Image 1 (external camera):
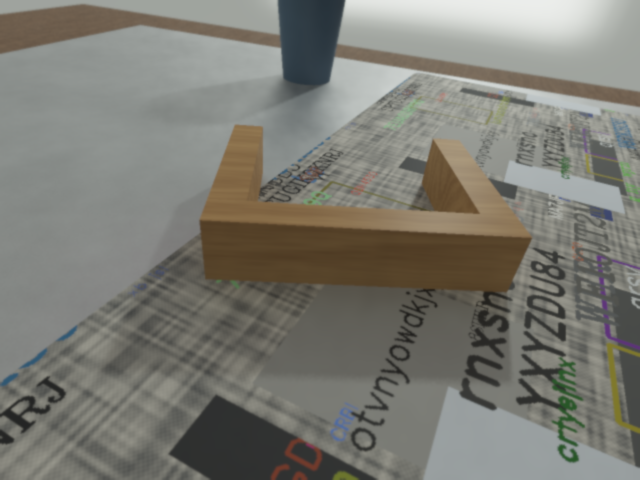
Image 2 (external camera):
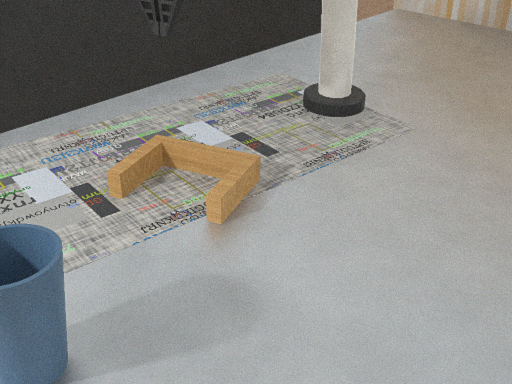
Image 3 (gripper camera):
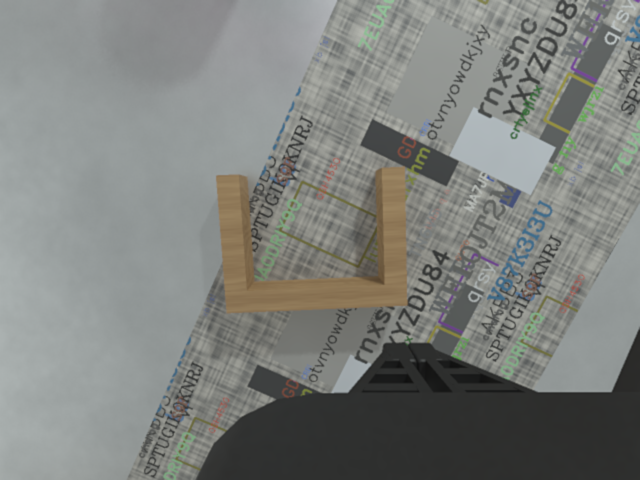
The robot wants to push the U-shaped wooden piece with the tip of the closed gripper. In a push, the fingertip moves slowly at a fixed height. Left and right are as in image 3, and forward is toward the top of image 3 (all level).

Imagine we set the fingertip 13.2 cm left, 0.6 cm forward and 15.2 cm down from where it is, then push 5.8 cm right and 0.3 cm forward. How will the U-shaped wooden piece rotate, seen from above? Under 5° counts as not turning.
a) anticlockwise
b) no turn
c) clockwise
b
